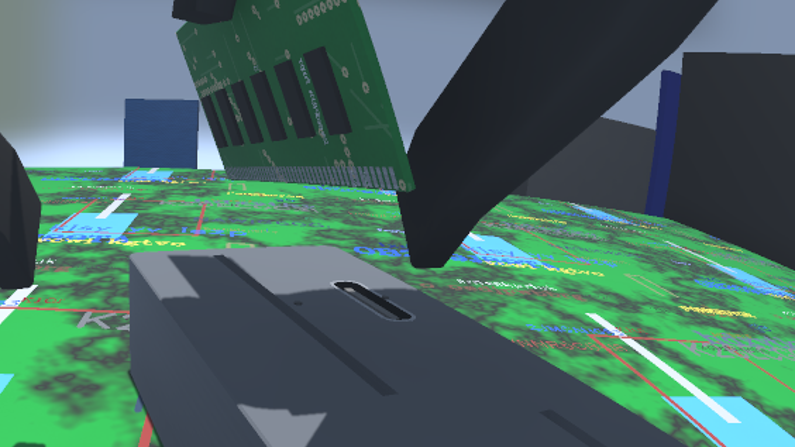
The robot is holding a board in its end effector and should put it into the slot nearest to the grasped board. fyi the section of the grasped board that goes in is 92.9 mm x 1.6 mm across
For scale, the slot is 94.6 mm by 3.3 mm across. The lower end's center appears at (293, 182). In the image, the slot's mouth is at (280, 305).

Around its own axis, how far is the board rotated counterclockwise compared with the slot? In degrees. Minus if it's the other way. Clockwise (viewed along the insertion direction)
-1
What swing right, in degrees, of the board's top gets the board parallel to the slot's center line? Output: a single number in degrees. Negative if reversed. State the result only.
22
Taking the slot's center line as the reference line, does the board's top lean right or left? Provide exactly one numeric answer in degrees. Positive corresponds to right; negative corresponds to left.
-22
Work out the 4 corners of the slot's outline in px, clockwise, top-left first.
(213, 255), (223, 255), (396, 391), (380, 394)
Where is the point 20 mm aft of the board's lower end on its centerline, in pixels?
(264, 95)
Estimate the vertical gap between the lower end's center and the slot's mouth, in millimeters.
29
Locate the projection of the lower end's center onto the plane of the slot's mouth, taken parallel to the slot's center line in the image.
(284, 307)
